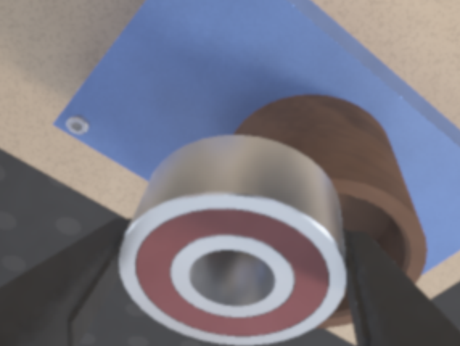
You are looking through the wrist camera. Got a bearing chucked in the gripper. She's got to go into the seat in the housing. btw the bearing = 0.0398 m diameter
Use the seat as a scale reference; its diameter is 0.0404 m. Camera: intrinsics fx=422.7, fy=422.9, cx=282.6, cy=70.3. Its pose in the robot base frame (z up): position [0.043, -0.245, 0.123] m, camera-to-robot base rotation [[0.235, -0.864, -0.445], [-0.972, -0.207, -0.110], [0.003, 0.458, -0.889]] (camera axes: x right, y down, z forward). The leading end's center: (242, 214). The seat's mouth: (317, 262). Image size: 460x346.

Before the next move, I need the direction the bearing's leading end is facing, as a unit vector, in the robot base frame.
[0.02, -0.04, -1.00]

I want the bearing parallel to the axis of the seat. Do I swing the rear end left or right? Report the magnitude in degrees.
Right, 2°

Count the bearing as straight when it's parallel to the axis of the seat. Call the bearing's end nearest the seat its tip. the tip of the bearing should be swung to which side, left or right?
left

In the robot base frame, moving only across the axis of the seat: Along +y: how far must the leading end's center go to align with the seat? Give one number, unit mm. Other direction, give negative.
-20

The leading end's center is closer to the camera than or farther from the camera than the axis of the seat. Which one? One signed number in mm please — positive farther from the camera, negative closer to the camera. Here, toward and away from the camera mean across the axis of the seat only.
-17

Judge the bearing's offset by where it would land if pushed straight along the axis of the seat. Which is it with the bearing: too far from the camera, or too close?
Too close to the camera, 17 mm.

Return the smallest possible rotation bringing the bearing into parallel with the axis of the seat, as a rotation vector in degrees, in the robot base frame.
[2, 1, 0]

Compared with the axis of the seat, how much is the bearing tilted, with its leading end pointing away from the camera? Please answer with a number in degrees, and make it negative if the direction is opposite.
-1
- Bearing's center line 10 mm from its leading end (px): (235, 256)
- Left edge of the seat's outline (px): (228, 262)
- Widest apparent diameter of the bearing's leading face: 196 px
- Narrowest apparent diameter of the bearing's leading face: 141 px
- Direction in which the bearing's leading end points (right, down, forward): [0.04, -0.47, 0.88]
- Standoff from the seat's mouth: 2 mm
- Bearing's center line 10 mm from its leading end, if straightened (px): (238, 255)
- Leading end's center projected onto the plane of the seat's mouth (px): (243, 207)
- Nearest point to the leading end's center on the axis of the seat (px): (317, 269)
